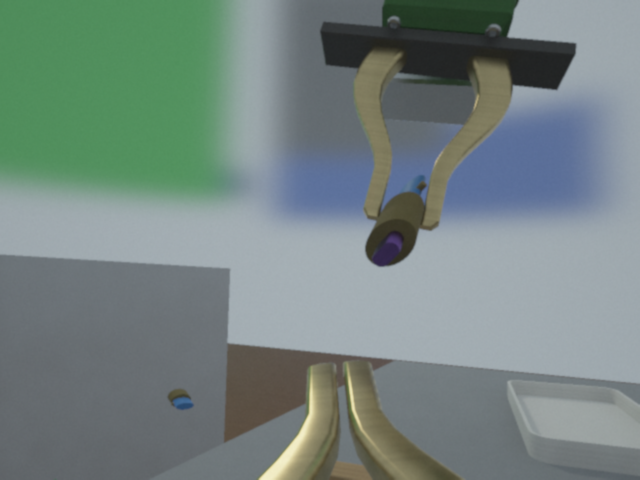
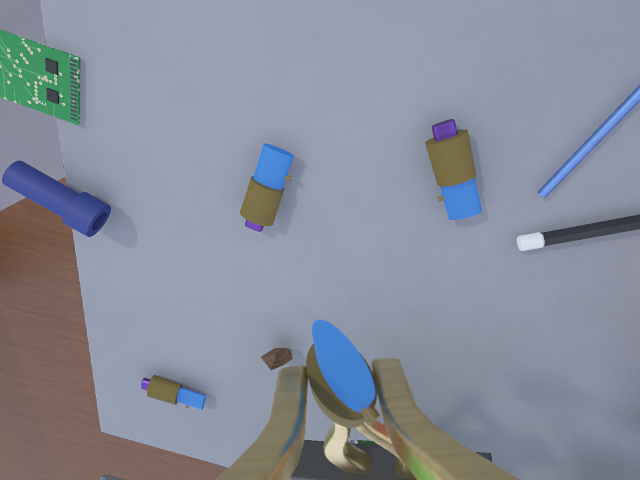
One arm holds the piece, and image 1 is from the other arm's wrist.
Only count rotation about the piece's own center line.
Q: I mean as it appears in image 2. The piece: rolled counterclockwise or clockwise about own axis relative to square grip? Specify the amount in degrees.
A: 30° counterclockwise

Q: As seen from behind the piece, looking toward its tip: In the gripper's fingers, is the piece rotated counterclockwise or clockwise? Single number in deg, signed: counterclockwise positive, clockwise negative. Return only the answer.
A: 30

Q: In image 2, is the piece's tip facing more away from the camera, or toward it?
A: away

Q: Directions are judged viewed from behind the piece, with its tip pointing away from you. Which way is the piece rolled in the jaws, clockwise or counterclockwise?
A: counterclockwise

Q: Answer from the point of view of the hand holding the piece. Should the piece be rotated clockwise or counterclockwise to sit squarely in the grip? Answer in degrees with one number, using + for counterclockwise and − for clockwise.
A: -30
